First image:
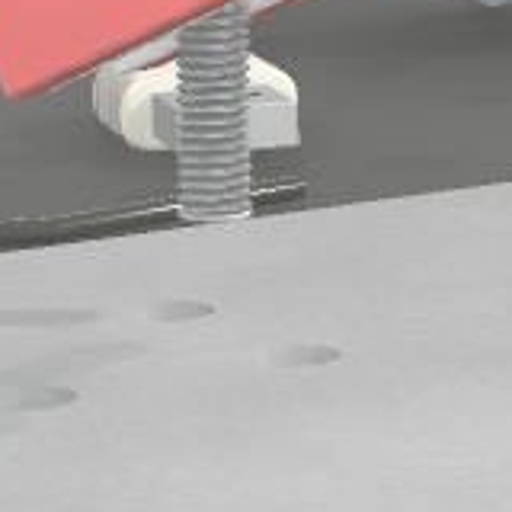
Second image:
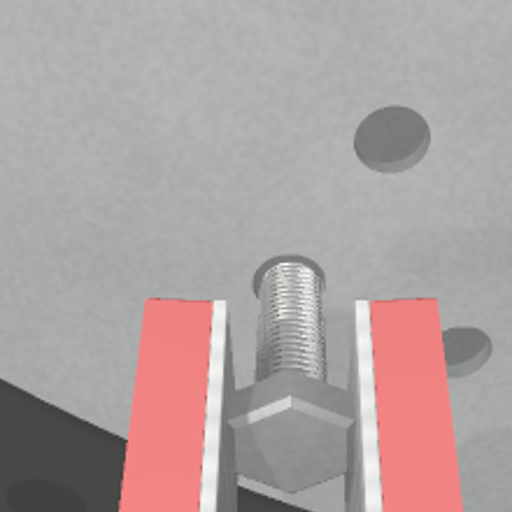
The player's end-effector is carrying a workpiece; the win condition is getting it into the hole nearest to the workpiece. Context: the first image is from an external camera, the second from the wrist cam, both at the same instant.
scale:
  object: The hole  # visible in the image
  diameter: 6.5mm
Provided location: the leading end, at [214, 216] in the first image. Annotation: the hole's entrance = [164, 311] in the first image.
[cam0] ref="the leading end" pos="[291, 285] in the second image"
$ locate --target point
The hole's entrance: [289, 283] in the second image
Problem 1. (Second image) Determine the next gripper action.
Shift the workpiece 0.4 cm away from the camera. Then slide it straight in.
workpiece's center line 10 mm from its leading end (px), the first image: [213, 60]
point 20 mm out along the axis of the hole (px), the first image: [152, 5]
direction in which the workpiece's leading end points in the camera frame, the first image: [0.01, 1.00, 0.07]
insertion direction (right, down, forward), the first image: [0.04, 1.00, 0.09]
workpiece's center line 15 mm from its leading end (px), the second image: [291, 393]
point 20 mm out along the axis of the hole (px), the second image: [298, 424]
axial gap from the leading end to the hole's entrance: 0.7 cm
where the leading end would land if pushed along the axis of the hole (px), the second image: [288, 246]
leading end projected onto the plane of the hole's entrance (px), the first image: [218, 315]
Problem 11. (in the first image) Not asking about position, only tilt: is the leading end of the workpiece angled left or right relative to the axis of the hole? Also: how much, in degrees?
2° left
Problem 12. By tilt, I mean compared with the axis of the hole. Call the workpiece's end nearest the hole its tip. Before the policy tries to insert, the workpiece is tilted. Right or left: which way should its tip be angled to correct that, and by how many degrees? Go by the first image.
Right, 2 degrees
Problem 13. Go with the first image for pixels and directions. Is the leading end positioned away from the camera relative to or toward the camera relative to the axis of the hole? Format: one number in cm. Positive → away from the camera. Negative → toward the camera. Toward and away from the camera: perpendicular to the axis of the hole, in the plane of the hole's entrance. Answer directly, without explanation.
-0.2
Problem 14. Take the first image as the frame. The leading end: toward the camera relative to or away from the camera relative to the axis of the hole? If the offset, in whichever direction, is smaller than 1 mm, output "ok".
toward
